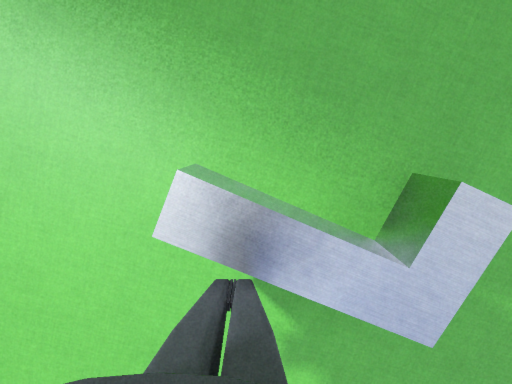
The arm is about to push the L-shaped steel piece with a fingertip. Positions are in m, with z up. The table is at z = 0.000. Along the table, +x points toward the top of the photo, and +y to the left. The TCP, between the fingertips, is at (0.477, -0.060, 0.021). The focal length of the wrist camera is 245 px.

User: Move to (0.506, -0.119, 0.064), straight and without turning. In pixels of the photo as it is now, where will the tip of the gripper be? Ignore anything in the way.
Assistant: (430, 274)

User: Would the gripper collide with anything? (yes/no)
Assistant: yes

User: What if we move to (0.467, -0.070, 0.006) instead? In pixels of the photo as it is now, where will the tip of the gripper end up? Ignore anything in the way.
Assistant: (254, 284)

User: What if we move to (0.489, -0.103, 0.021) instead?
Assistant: (326, 258)
